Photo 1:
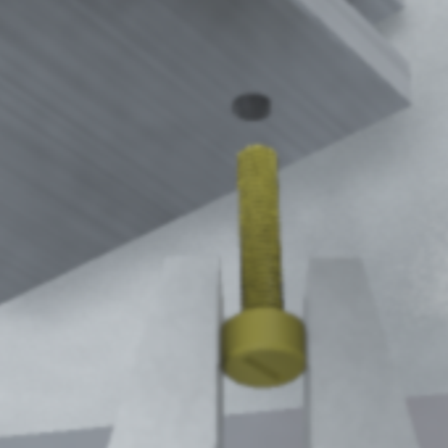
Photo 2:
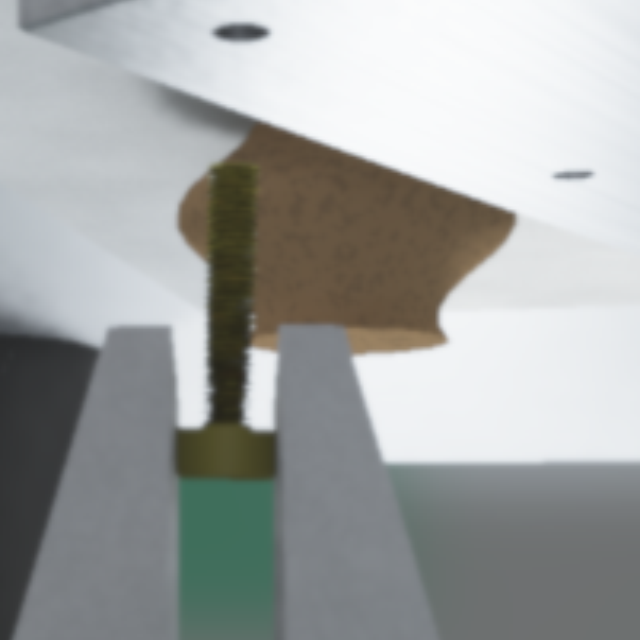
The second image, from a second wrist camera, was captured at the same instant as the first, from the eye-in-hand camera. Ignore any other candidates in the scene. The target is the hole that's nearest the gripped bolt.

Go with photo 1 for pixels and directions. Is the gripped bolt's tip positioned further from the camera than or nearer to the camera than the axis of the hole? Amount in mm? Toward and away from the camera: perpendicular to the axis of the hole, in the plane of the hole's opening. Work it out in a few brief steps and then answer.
Photo 1: tip at (257, 157), hole at (252, 107)
Photo 2: tip at (233, 166), hole at (241, 32)
Let g be the gap along the axis, d the offset away from photo 1's camera, and s the offset to the right in photo 1
s ≈ 0.5 mm
In photo 1 it looks 4.7 mm out along the axis: 0.77 g + 0.64 d = 4.7
In photo 2 it looks 9.7 mm out along the axis: 0.94 g - 0.33 d - 0.01 s = 9.7
Solving: g = 9.1 mm, d = -3.6 mm
=> 3.6 mm nearer
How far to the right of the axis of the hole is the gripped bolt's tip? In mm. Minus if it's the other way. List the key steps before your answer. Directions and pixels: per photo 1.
Tip at (257, 157), hole at (252, 107)
Gap along the axis ≈ 9.0 mm
Pushed straight in, it lands at (257, 84)
Its miss has a component of 5.0 px to the right
Scale that way ≈ 9.93 px/mm
Offset = 5.0 / 9.93 = 0.5 mm
=> 0.5
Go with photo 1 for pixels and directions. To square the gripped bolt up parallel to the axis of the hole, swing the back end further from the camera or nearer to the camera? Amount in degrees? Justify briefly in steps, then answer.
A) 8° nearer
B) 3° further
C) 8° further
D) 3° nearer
If it were straight, the gripped bolt would be seen about 53° from end-on
It's seen about 50° from end-on
Its back end leans 53 - 50 = 3° nearer to the camera, so its tip points further from the camera
=> B
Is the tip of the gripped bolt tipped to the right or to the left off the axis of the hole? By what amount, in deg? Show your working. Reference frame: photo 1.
Tip at (257, 157)
20 mm back along its center line: (263, 335)
If it were straight, that would be at (256, 340)
The difference has a component of 6.3 px to the right
At about 11.4 px/mm, that's 6.3 / 11.4 = 0.6 mm
Its back end leans asin(0.6 / 20) = 2° that way, so its tip points to the left
=> 2° left
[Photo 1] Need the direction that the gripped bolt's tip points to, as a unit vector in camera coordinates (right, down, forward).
[-0.03, -0.86, 0.52]
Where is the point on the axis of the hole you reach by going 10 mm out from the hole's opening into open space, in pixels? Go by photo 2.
(241, 167)
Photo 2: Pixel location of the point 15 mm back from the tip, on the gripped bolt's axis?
(228, 366)
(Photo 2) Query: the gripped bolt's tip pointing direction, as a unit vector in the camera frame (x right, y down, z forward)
[0.03, -1.00, 0.03]
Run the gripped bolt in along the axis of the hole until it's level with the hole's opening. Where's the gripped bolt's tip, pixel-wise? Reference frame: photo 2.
(233, 48)
